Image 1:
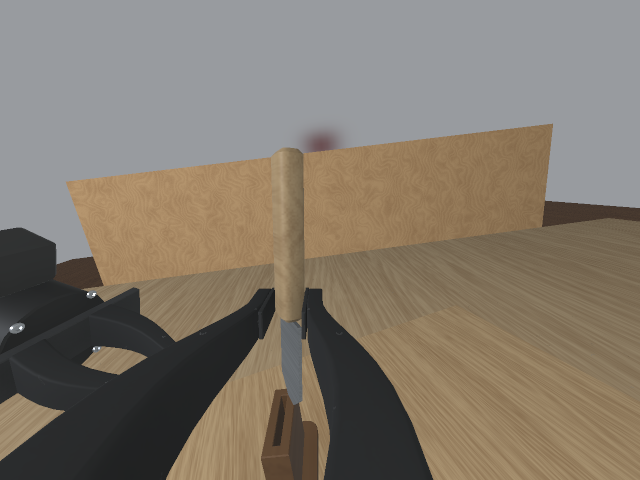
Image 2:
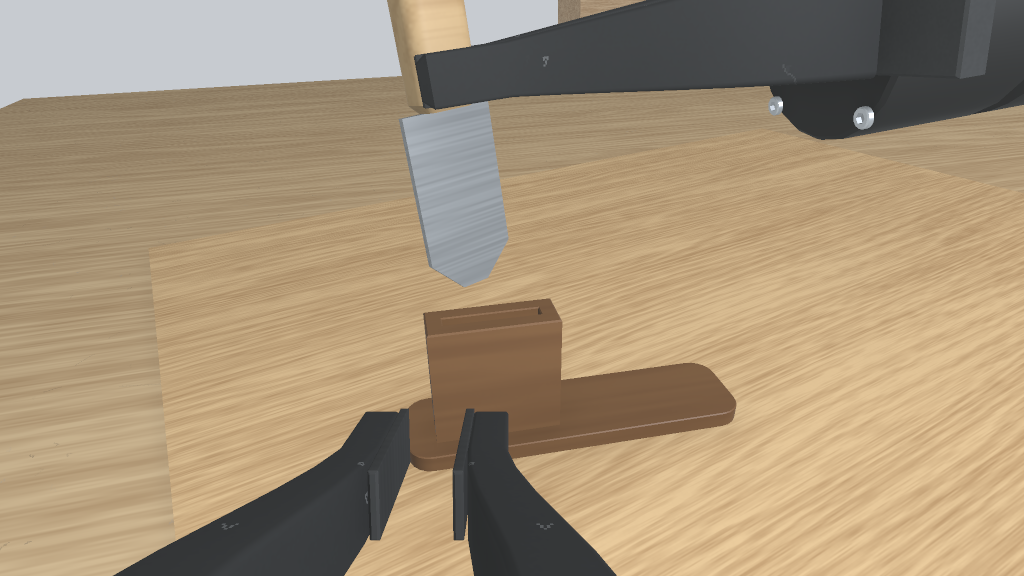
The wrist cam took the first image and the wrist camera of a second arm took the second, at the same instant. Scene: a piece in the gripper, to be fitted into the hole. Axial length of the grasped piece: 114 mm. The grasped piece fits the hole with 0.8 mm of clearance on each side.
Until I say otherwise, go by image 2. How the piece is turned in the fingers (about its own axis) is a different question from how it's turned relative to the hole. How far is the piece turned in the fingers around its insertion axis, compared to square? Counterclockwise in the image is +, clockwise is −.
28°
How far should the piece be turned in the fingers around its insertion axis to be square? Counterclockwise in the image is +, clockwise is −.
-28°
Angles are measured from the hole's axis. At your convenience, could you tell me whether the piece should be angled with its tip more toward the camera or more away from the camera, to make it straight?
Away
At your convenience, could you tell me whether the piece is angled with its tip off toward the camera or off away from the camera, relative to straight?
Toward
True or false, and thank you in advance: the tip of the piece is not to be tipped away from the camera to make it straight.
False
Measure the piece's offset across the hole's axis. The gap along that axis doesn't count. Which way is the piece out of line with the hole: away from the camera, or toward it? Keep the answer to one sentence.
It is out of line away from the camera.
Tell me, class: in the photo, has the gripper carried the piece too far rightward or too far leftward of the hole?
It has carried it too far leftward.
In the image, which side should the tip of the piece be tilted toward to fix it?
Left
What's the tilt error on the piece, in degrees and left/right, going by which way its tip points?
7° right
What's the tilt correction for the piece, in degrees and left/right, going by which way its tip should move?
7° left
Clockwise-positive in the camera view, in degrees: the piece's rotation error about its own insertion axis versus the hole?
-28°
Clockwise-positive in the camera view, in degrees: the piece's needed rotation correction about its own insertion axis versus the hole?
28°
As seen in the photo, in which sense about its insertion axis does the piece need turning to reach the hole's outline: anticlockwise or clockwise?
clockwise
